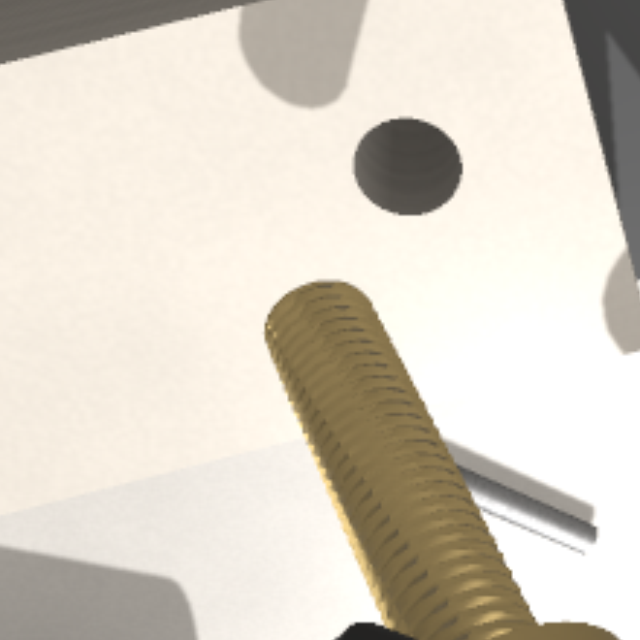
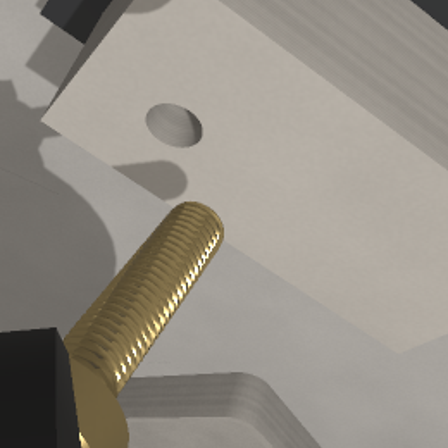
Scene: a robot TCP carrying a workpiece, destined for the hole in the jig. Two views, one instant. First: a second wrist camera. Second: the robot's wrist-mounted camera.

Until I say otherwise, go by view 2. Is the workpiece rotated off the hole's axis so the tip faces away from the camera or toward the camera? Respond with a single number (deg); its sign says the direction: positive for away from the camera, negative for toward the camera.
+17
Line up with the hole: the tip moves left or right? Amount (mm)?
Left, 7.9 mm
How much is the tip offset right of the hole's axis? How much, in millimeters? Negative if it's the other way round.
+7.9
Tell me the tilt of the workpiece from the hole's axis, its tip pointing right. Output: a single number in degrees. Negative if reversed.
+11
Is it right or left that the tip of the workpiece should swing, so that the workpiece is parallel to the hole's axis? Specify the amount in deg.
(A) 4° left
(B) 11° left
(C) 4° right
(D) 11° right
B
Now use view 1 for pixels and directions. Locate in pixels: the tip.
(318, 322)
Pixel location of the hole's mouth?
(408, 167)
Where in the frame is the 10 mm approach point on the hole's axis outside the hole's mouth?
(406, 225)
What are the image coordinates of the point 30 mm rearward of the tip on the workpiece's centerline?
(464, 632)
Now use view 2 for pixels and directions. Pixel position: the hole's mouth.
(174, 126)
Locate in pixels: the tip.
(196, 227)
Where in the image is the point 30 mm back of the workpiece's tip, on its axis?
(87, 370)
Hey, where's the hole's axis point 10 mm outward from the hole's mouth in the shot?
(152, 176)
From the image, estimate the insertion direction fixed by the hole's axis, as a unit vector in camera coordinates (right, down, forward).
[0.28, -0.73, 0.62]
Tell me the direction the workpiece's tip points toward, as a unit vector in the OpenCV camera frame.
[0.37, -0.44, 0.82]
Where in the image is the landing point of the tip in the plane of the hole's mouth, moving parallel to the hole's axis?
(227, 144)
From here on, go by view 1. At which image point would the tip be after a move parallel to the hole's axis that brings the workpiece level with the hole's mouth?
(330, 223)
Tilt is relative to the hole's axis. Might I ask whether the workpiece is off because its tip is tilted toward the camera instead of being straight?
Yes
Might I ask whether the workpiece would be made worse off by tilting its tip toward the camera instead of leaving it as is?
Yes
